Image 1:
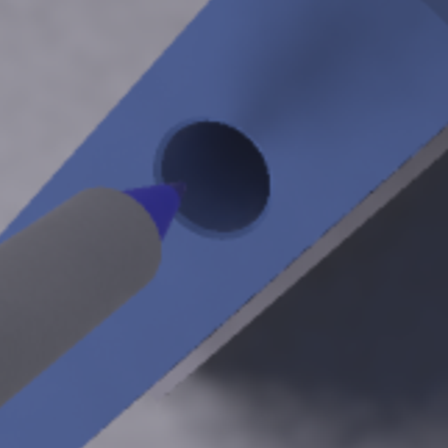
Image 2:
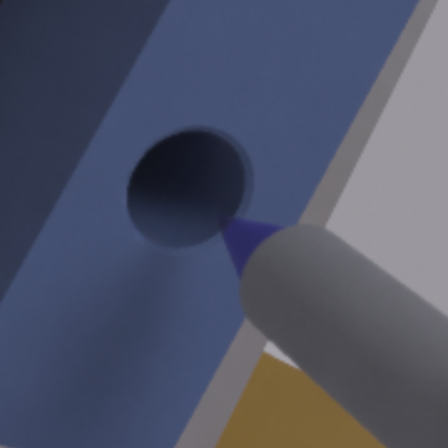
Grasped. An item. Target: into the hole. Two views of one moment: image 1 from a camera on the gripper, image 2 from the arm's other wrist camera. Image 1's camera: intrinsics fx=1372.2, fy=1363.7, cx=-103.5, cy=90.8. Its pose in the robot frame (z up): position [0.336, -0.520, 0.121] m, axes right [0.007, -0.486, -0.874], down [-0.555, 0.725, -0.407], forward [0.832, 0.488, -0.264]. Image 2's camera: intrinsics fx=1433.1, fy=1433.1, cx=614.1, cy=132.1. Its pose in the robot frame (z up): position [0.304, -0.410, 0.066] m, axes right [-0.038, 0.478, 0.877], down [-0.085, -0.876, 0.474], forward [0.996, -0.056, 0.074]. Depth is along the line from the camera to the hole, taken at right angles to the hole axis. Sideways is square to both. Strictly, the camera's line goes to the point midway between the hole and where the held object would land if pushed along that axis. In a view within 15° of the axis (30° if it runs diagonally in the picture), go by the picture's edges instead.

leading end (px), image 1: (182, 186)
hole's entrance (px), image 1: (211, 178)
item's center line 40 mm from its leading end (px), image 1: (8, 315)
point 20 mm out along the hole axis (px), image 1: (134, 230)
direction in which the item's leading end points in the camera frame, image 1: [0.58, -0.26, 0.78]
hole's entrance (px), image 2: (190, 191)
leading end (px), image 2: (222, 220)
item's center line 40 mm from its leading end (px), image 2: (397, 363)
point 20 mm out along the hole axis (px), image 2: (269, 251)
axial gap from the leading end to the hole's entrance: 7.3 mm
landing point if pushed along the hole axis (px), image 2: (195, 199)
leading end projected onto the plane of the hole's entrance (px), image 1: (208, 169)

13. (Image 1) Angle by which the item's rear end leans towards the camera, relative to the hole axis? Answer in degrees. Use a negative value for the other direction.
1

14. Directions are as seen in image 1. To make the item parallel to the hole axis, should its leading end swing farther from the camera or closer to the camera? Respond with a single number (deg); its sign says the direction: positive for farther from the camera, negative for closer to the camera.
-1

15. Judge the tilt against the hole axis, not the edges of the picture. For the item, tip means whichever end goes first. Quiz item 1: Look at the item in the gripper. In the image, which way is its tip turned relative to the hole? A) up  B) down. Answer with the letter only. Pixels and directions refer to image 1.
A

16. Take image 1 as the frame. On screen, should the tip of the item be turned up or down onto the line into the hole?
down
